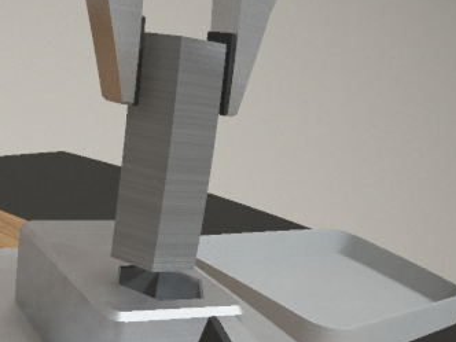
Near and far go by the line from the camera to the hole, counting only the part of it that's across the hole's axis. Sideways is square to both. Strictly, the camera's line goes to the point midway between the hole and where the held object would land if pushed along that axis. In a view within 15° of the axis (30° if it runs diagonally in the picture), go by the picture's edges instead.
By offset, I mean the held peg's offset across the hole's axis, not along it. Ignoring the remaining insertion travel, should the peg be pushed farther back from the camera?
No.

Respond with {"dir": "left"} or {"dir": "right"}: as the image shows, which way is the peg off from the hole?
{"dir": "left"}

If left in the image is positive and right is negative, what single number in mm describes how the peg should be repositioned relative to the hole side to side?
-3.6 mm

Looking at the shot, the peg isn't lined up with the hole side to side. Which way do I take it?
Right
